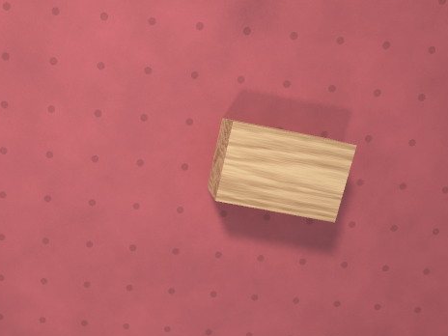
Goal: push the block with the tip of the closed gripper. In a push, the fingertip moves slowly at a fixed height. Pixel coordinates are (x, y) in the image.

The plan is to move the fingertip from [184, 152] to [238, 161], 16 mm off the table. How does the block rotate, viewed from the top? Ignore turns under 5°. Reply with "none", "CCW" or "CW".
none
